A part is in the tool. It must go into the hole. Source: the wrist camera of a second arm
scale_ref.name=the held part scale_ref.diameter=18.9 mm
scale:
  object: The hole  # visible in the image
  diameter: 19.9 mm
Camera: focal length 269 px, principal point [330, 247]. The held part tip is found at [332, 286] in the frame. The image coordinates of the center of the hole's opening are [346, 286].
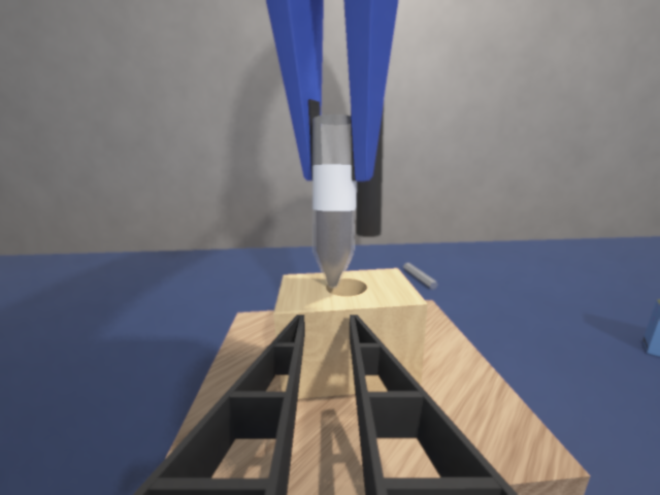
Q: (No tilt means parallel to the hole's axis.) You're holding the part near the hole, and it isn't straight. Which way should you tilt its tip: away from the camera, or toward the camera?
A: away

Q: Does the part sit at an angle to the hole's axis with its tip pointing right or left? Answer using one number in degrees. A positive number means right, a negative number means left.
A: -3

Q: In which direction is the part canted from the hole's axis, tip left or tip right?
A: left
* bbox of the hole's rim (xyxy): [325, 278, 367, 296]
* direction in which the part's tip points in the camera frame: [-0.01, 0.97, 0.23]

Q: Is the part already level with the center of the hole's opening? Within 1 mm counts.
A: yes
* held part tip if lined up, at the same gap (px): [346, 286]
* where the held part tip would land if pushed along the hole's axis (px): [332, 287]
